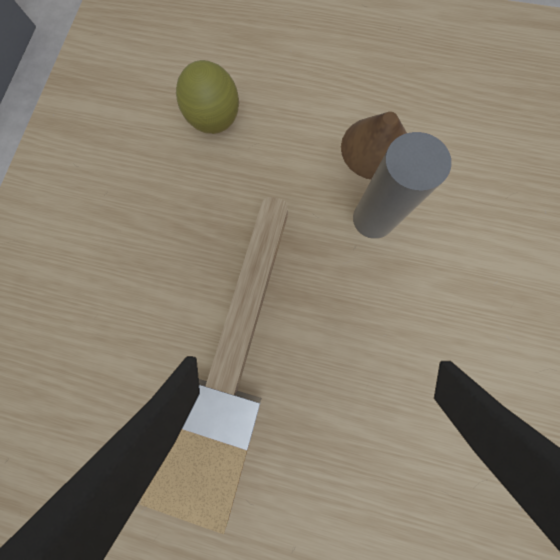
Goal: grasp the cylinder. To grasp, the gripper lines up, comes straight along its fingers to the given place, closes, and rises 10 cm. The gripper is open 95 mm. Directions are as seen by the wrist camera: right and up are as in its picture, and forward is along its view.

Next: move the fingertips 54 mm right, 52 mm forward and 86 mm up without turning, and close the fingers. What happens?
It's held firmly, and lifts cleanly.

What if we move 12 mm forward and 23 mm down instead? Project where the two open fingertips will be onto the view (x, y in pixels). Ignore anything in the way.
(206, 418) and (420, 424)

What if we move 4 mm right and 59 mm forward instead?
(232, 342) and (386, 344)
